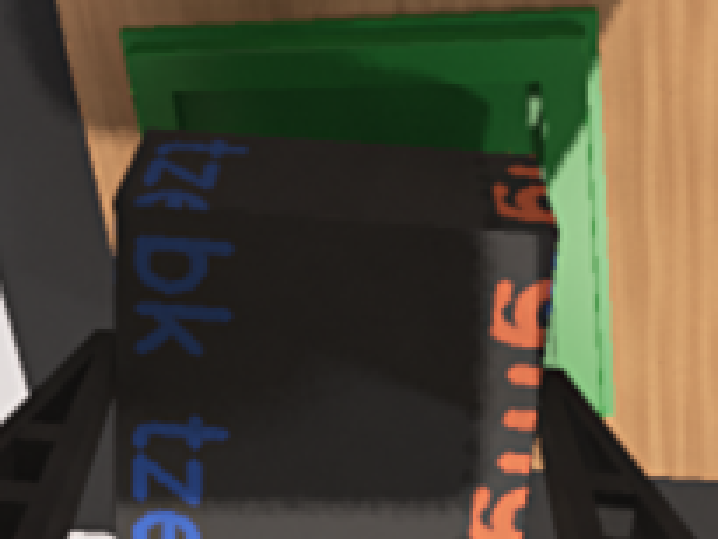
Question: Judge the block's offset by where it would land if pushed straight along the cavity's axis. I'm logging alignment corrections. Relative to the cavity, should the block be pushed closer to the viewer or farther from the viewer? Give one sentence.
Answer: It should be pushed closer to the viewer.

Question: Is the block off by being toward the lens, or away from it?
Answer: Away from the lens, 4 mm.

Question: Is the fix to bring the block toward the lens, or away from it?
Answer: Toward the lens, 4 mm.

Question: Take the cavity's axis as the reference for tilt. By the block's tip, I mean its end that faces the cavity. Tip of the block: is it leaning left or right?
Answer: Left.

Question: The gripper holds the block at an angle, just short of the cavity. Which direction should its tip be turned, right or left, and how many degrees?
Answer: Right, 6.1 degrees

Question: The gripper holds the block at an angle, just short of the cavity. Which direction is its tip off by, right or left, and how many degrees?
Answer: Left, 6.1 degrees

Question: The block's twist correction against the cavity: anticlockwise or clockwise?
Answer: The twist correction is anticlockwise.

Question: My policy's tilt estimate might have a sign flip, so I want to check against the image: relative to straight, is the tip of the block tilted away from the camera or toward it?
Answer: The tip is tilted away from the camera.

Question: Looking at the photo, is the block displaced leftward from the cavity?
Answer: Yes

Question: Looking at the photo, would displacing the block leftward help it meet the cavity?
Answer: No

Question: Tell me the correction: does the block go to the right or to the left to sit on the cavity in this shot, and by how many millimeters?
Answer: To the right, 4 millimeters
